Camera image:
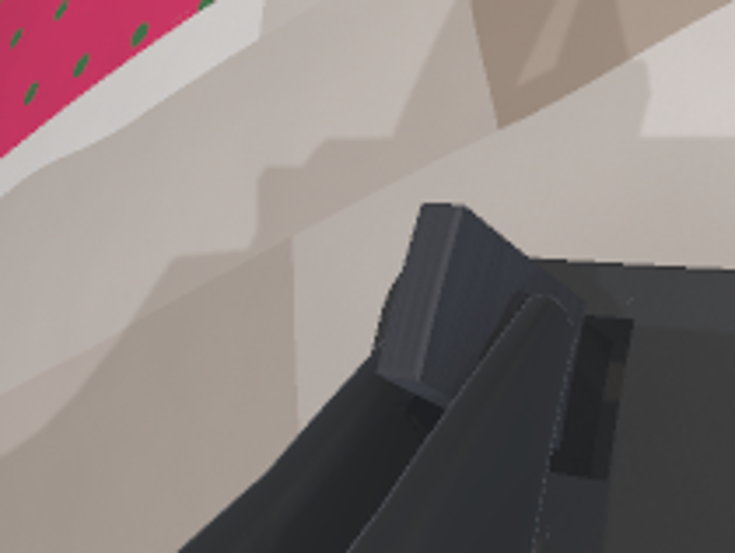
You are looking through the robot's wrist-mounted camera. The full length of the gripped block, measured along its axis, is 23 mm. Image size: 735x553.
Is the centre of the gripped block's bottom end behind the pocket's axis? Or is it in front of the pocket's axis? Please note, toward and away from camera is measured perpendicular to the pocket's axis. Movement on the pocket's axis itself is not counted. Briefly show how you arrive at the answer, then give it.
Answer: Tip at [554, 373], pocket at [589, 395]
Gap along the axis ≈ 9.3 mm
Pushed straight in, it lands at [598, 399]
Its miss has a component of 10.3 px toward the viewer
Scale that way ≈ 7.71 px/mm
Offset = 10.3 / 7.71 = 1.3 mm
So: In front
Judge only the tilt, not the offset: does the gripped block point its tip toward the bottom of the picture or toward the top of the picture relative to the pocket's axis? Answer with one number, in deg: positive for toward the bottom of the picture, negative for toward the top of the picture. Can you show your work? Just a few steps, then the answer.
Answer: Tip at [554, 373]
20 mm back along its center line: [437, 300]
If it were straight, that would be at [436, 299]
The difference has a component of 0.1 px toward the bottom of the picture
At about 11.76 px/mm, that's 0.1 / 11.76 = 0.0 mm
Its back end leans asin(0.0 / 20) = 0° that way
So: 0
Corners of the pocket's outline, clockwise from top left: [575, 314], [634, 319], [607, 481], [546, 471]
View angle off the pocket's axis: 34°
